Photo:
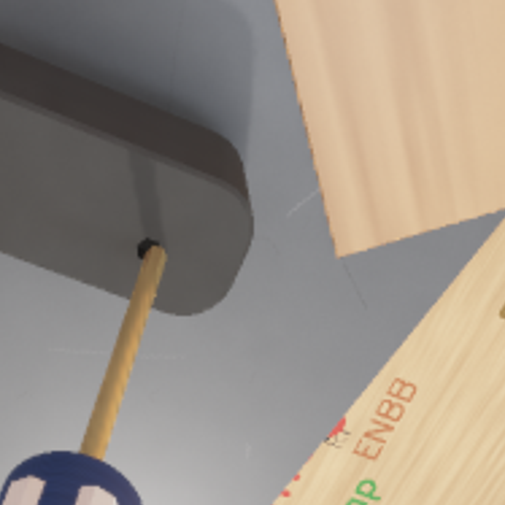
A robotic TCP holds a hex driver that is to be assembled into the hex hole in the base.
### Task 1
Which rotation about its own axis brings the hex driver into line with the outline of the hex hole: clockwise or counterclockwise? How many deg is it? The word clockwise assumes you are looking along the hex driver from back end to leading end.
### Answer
Can't tell exactly from this view: probably between 17° clockwise and 14° counterclockwise. I'd look again from closer, or from another side.
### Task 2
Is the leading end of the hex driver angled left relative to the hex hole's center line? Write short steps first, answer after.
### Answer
Leading end at (156, 254)
50 mm back along its center line: (107, 405)
If it were straight, that would be at (162, 390)
The difference has a component of 56.2 px left
At about 6.57 px/mm, that's 56.2 / 6.57 = 8.6 mm
Its back end leans asin(8.6 / 50) = 10° that way, so its leading end points right
Final answer: No
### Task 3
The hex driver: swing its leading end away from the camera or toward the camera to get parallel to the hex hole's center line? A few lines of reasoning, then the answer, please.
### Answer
Leading end at (156, 254)
50 mm back along its center line: (107, 405)
If it were straight, that would be at (162, 390)
The difference has a component of 15.7 px away from the camera
At about 5.83 px/mm, that's 15.7 / 5.83 = 2.7 mm
Its back end leans asin(2.7 / 50) = 3° that way, so its leading end points toward the camera
Final answer: Away
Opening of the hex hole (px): (148, 250)
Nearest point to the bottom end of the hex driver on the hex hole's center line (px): (148, 251)
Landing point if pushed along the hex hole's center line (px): (156, 253)
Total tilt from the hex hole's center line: 10°
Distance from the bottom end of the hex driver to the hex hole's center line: 1.6 mm
